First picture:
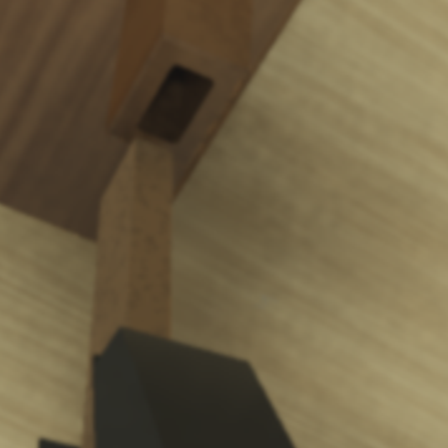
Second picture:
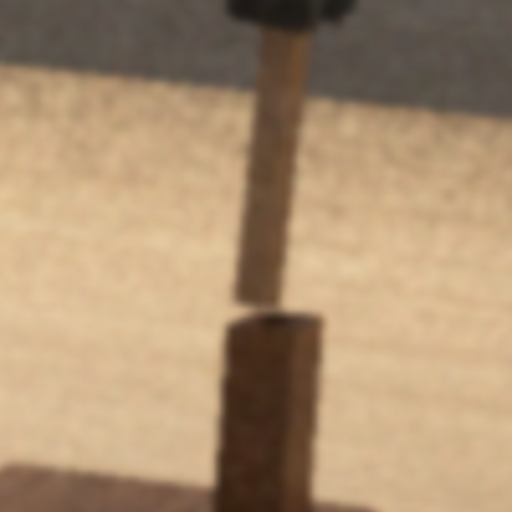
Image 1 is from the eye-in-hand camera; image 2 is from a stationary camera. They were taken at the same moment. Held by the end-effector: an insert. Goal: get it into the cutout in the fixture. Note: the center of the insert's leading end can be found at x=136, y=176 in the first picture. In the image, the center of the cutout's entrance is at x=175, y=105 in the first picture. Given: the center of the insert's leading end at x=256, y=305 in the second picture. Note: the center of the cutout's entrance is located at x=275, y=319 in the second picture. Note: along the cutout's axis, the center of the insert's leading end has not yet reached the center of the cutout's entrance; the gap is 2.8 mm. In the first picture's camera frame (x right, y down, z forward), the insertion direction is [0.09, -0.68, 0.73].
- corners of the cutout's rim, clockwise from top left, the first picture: x=173, y=62, x=216, y=80, x=176, y=146, x=135, y=128
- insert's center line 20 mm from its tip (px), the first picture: x=130, y=303
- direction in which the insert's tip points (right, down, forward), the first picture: [0.03, -0.59, 0.81]
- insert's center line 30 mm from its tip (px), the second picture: x=283, y=62
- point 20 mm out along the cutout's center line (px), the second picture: x=286, y=160
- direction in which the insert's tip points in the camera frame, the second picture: [-0.08, 0.99, 0.11]
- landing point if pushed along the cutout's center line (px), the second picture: x=254, y=328
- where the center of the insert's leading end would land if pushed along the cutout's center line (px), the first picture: x=139, y=158

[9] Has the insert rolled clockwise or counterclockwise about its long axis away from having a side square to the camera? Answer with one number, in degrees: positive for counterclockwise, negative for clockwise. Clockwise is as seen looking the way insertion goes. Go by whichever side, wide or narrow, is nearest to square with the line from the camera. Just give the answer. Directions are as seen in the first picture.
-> -23

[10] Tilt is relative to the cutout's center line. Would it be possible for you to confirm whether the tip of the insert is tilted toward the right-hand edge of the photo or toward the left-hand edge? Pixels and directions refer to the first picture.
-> It is tilted toward the left-hand edge.

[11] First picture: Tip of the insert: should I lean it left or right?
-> Right.

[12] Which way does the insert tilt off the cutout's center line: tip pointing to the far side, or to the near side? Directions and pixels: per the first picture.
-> far side

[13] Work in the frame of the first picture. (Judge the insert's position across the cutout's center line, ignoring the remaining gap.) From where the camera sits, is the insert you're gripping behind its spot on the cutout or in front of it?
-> Behind

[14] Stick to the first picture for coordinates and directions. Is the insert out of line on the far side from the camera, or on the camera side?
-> On the far side from the camera, 6.7 mm.

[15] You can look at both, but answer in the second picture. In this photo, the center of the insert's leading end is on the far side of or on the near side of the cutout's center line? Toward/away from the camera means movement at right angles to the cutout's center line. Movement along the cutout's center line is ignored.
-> near side

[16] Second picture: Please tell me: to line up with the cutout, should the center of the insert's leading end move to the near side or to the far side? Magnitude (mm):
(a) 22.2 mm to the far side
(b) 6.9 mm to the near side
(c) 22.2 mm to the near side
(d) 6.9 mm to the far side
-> d
